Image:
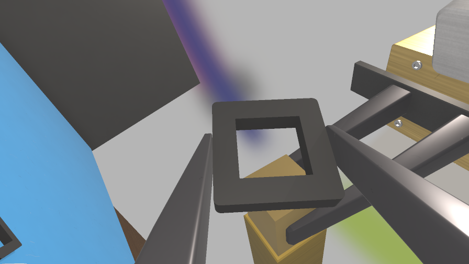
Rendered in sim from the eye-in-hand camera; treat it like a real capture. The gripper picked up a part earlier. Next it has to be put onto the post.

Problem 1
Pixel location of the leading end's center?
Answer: x=269, y=155

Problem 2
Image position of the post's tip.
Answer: x=281, y=184

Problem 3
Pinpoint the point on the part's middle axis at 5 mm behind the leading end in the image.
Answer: x=270, y=149

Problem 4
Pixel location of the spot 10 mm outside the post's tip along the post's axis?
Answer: x=280, y=167

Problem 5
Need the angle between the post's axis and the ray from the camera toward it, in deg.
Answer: 38°

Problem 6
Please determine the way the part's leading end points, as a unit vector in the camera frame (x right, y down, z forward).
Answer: [0.00, 0.57, 0.82]

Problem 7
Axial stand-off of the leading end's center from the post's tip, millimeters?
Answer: 11.3 mm

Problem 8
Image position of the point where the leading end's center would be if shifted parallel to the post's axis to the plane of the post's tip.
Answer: x=271, y=174

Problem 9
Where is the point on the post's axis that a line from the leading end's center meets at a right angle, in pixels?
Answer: x=280, y=164

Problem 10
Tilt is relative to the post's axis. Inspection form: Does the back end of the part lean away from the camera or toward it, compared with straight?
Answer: The back end leans 14° toward the camera.

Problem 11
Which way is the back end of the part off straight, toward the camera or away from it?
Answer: Toward the camera, by 14°.

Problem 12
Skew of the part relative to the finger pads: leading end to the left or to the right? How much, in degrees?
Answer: left, 2°

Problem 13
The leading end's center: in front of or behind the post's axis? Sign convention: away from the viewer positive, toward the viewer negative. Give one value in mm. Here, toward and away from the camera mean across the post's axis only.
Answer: 5.0

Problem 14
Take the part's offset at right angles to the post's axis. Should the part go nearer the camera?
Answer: Yes

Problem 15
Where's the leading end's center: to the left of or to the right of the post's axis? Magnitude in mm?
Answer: left, 3.8 mm

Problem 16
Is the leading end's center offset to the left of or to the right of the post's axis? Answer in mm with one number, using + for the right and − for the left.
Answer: -3.8

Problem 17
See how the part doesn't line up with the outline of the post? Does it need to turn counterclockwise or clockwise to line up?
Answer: counterclockwise

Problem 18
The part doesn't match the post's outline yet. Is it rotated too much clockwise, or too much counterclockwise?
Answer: It's rotated too much clockwise.
